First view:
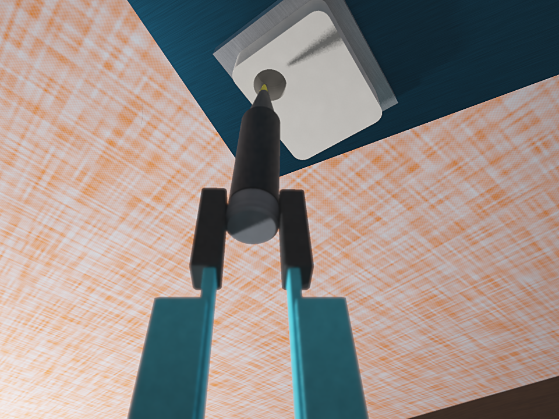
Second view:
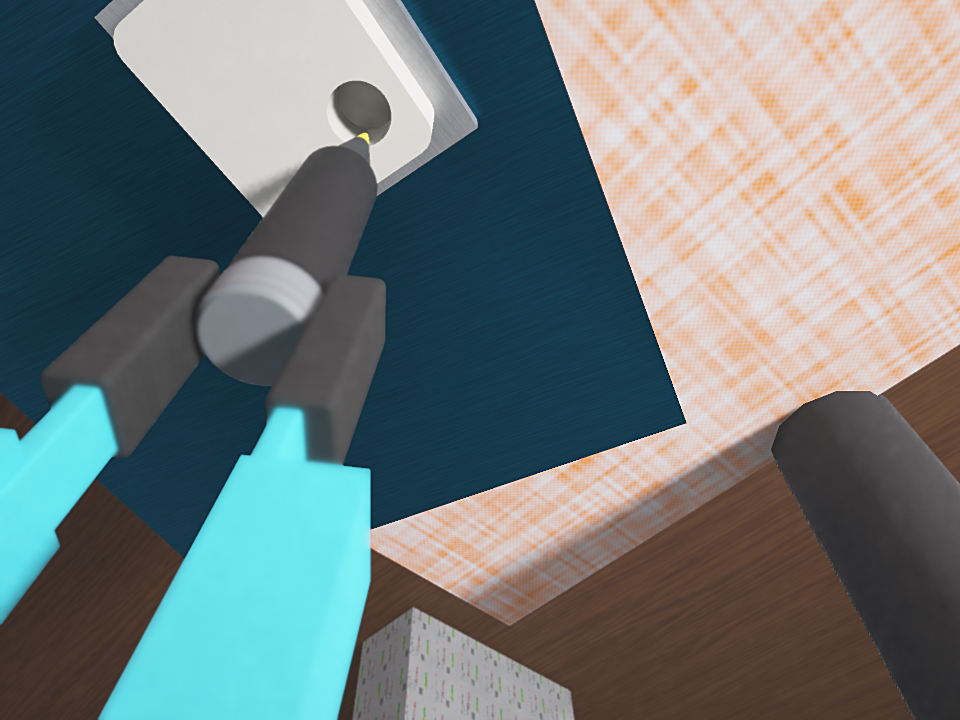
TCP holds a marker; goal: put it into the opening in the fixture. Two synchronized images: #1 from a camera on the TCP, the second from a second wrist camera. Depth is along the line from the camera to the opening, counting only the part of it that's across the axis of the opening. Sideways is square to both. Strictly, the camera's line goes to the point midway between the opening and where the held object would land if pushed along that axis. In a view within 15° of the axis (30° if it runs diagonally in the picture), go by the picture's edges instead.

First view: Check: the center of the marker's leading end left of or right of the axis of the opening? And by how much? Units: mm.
left, 3.1 mm

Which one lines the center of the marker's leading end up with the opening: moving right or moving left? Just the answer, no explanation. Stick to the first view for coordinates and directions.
right

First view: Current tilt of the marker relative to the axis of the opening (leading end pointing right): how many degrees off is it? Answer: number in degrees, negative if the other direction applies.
-1.7

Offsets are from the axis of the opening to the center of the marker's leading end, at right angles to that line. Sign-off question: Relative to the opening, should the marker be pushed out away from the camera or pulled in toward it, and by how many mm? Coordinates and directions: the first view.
Out away from the camera, 3.3 mm
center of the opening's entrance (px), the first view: [270, 85]
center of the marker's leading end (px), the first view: [264, 86]
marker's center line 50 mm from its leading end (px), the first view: [260, 134]
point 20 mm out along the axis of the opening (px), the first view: [267, 101]
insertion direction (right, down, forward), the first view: [0.04, -0.68, 0.73]
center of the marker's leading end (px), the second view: [364, 136]
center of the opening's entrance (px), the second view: [359, 114]
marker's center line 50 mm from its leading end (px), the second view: [331, 198]
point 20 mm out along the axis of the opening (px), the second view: [349, 133]
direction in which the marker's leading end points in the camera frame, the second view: [0.01, -0.57, 0.82]
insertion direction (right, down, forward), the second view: [-0.02, -0.57, 0.82]
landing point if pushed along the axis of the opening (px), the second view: [368, 127]
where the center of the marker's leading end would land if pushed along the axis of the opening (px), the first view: [265, 79]

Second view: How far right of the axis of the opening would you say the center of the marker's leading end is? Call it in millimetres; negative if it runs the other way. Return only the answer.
4.1

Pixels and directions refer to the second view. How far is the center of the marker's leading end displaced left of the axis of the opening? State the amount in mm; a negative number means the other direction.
-4.1

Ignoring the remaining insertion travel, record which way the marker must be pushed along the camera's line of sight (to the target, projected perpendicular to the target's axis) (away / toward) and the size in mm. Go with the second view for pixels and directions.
Toward, 2.1 mm

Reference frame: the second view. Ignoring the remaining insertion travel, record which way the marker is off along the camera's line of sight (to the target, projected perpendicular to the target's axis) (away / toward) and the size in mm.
Away, 2.1 mm
